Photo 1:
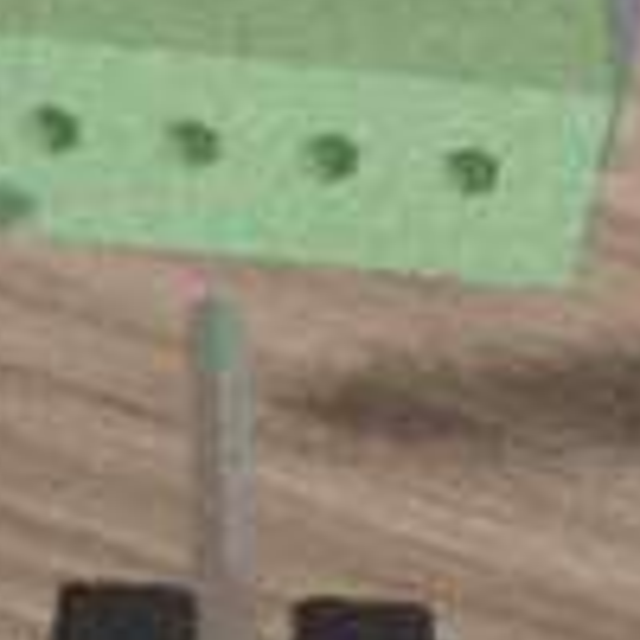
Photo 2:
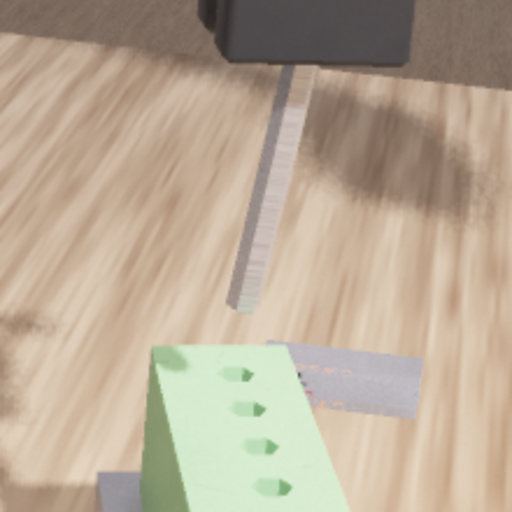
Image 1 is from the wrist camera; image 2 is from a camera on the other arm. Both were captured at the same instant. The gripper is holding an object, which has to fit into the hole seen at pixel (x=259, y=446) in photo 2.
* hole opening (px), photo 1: (329, 158)
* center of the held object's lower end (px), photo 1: (214, 315)
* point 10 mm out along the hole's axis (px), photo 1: (325, 242)
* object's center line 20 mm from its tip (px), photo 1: (220, 497)
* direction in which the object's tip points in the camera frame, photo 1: [-0.04, -0.52, 0.85]
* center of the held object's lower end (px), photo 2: (241, 306)
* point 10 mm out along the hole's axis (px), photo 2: (265, 375)
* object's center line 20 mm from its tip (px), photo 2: (275, 170)
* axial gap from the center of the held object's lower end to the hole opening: 16.3 mm
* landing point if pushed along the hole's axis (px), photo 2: (231, 419)
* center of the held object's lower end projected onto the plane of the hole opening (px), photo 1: (228, 173)
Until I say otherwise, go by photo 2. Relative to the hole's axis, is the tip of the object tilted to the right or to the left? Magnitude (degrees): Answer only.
left, 8 deg
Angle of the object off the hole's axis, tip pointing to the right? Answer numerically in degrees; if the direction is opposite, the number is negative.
-8
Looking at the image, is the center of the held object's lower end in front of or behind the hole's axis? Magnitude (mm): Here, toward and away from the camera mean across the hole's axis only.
behind, 7.2 mm
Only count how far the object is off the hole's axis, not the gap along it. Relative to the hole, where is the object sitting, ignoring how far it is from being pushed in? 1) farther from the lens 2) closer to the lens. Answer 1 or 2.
1
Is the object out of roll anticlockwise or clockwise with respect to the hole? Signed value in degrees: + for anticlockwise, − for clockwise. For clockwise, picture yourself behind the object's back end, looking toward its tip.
2
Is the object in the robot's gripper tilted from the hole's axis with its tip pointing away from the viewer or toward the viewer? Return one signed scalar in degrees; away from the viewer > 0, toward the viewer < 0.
3
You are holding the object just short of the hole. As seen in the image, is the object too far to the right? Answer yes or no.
No
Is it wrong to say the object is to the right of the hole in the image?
Yes
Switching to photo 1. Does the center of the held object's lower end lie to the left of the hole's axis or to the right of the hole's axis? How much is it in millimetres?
left, 7.9 mm
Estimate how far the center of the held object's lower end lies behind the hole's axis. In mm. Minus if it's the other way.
2.2
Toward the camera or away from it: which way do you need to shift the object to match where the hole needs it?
Toward
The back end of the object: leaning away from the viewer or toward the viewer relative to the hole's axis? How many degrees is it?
toward, 7 deg
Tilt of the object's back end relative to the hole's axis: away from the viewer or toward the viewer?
toward
